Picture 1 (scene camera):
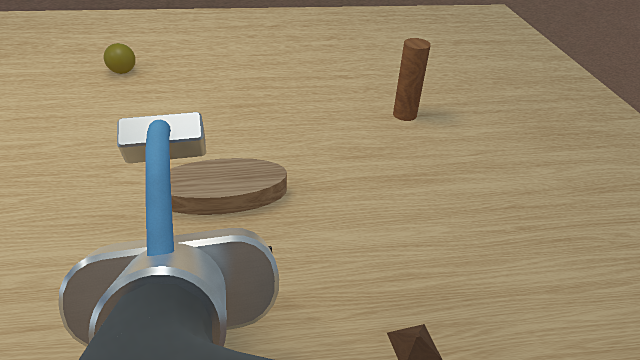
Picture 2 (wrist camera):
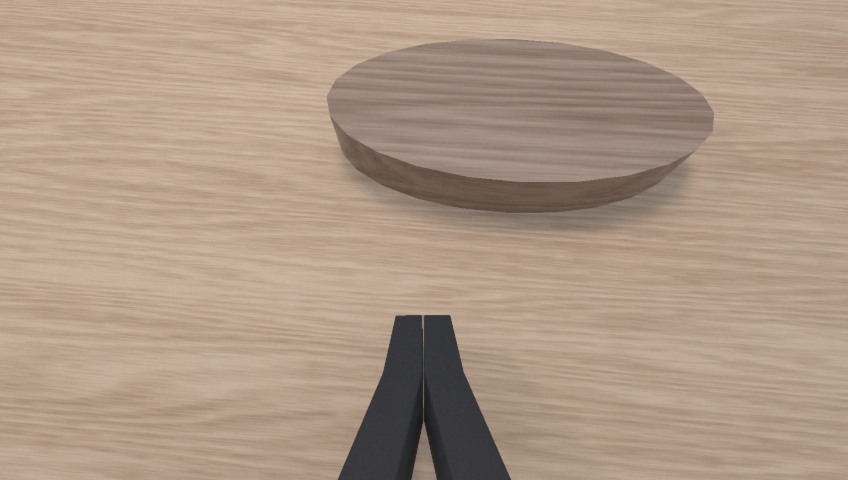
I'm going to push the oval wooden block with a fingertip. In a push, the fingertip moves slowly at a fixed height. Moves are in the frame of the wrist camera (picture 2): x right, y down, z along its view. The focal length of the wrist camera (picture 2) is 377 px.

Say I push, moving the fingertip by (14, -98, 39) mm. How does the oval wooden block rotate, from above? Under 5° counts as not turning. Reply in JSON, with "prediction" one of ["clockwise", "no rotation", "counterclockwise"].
{"prediction": "clockwise"}

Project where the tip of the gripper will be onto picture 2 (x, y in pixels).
(457, 75)

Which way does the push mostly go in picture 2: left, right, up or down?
up

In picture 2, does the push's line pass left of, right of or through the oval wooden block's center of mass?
Left of it

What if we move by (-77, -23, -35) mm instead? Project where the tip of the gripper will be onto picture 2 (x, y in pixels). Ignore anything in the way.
(57, 278)

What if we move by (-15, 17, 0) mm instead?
(374, 396)
